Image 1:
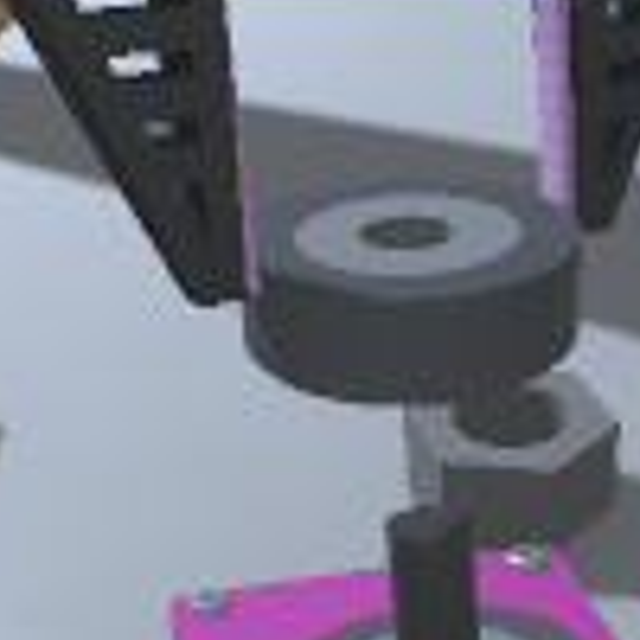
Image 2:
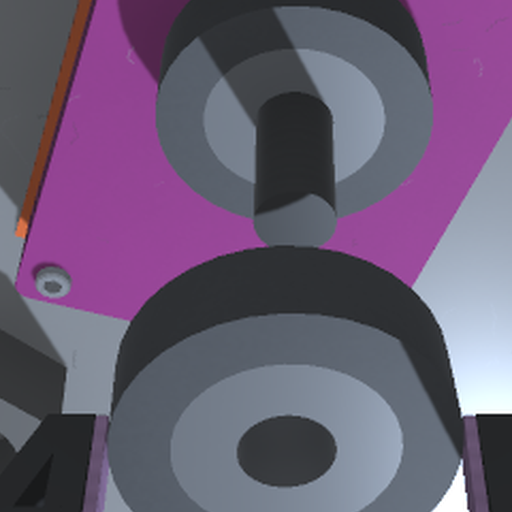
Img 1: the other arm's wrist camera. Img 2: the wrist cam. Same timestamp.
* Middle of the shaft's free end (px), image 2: (295, 222)
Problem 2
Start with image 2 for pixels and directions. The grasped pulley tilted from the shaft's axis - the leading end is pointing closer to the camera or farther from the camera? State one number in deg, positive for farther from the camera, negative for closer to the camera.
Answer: 7.9
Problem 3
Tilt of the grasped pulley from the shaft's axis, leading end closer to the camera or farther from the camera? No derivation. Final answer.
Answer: Farther
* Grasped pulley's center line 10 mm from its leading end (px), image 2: (286, 443)
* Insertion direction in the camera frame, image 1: [0.06, 0.90, 0.42]
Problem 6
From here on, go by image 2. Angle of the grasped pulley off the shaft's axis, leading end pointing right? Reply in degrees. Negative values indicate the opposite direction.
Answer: -2.3
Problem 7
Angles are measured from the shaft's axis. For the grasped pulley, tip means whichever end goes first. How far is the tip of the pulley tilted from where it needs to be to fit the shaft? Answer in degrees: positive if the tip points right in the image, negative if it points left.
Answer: -2.3°
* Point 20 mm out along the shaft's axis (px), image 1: (416, 342)
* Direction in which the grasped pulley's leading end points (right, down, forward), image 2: [-0.04, -0.56, 0.83]
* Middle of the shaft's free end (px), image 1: (429, 522)
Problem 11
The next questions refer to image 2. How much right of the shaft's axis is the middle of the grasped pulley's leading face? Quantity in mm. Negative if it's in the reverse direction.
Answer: -1.4
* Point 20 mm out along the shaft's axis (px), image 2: (296, 355)
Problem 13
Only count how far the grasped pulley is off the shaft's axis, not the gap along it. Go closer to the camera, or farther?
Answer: Closer.
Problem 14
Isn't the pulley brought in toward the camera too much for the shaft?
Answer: No
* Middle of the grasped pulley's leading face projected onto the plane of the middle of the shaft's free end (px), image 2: (282, 244)
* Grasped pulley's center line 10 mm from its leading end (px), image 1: (408, 244)
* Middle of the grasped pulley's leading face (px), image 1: (412, 335)
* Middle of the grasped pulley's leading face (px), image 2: (282, 374)
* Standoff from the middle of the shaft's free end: 19.7 mm
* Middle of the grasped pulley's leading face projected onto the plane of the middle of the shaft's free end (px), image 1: (424, 509)
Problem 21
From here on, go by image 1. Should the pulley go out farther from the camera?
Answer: No
